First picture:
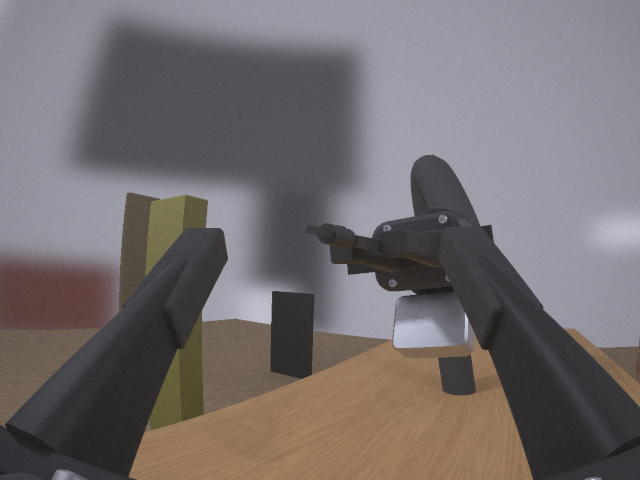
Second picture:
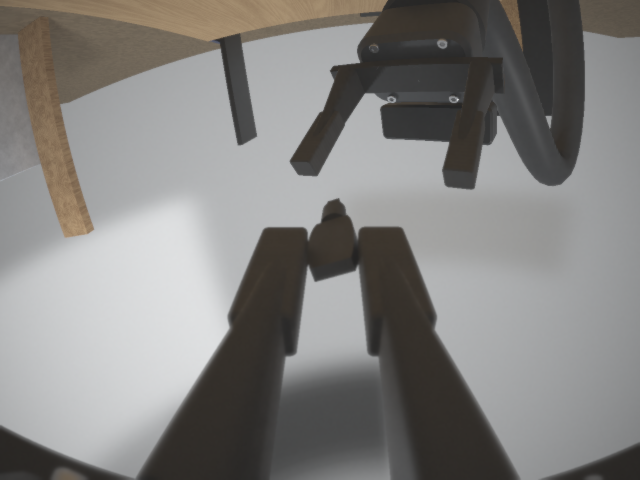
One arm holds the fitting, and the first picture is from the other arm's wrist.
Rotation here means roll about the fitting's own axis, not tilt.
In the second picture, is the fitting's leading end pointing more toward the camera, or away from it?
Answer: Away
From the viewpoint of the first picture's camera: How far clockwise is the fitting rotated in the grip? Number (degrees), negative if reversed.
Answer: 18
